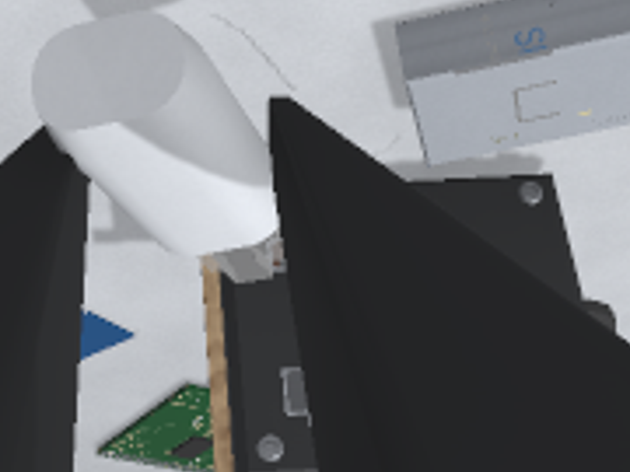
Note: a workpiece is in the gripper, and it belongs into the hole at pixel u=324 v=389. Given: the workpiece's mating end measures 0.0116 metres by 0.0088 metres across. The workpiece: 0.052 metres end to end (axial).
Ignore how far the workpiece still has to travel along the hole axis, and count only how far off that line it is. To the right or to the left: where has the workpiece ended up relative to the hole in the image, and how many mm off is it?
To the left, 13 mm
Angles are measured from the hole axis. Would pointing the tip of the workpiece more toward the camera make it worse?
No
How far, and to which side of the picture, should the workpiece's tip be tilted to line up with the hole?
15° to the left
